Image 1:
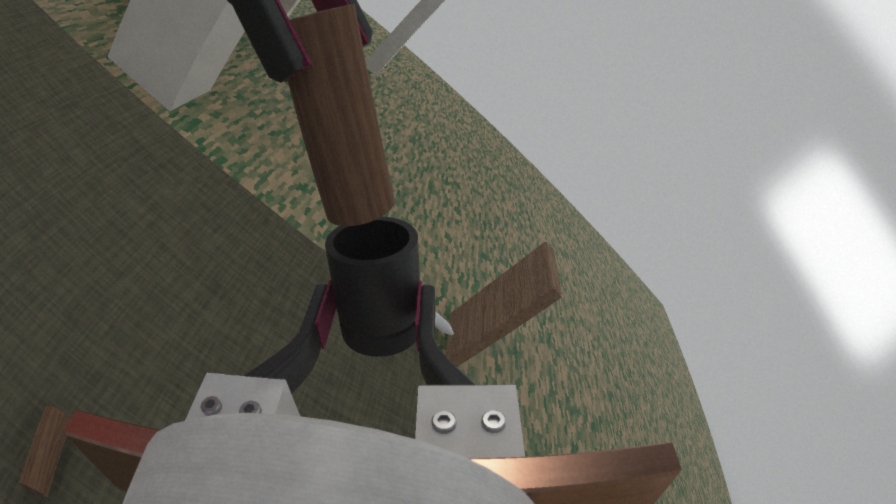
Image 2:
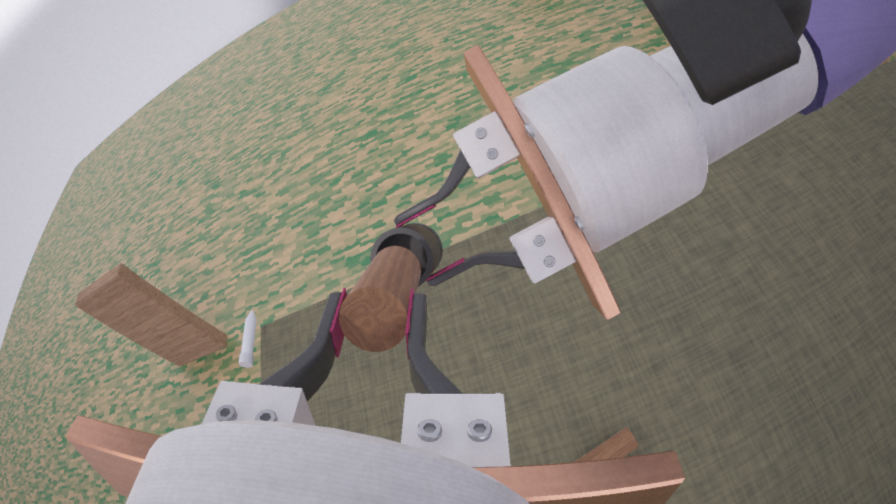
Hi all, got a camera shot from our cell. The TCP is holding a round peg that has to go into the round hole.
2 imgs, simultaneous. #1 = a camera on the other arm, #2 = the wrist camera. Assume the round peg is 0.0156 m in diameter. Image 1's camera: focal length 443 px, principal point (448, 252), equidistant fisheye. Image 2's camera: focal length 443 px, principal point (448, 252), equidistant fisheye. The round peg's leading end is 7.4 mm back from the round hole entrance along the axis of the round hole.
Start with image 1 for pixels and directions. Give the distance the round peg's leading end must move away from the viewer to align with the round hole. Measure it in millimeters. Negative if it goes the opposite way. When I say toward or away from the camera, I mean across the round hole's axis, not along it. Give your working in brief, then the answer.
Image 1: leading end at (360, 207), round hole at (371, 238)
Image 2: leading end at (395, 270), round hole at (401, 259)
Let g be the gap along the axis, d the offset away from image 1's camera, and s the offset to the right in image 1
s ≈ -1.7 mm
In image 1 it looks 7.2 mm out along the axis: 0.86 g + 0.51 d = 7.2
In image 2 it looks 3.2 mm out along the axis: 0.25 g + 0.96 d + 0.12 s = 3.2
Solving: g = 7.4 mm, d = 1.6 mm
Final answer: -1.6
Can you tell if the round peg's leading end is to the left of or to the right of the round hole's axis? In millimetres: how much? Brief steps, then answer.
Leading end at (360, 207), round hole at (371, 238)
Gap along the axis ≈ 7.4 mm
Pushed straight in, it lands at (363, 235)
Its miss has a component of 7.4 px to the left
Scale that way ≈ 4.38 px/mm
Offset = 7.4 / 4.38 = 1.7 mm
Final answer: 1.7 mm left
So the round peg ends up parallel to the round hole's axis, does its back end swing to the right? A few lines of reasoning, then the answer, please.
Leading end at (360, 207)
30 mm back along its center line: (327, 74)
If it were straight, that would be at (348, 71)
The difference has a component of 21.3 px to the left
At about 5.12 px/mm, that's 21.3 / 5.12 = 4.2 mm
Its back end leans asin(4.2 / 30) = 8° that way, so its leading end points to the right
Final answer: Yes
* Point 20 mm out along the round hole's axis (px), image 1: (363, 155)
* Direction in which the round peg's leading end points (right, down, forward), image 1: [0.13, 0.81, 0.57]
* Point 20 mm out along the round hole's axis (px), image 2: (386, 269)
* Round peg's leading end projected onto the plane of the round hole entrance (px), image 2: (400, 266)
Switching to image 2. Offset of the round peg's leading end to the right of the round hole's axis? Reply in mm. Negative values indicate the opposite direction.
-0.1
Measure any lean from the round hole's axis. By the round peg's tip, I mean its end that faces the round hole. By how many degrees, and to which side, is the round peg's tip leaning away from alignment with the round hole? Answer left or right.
6 degrees, left
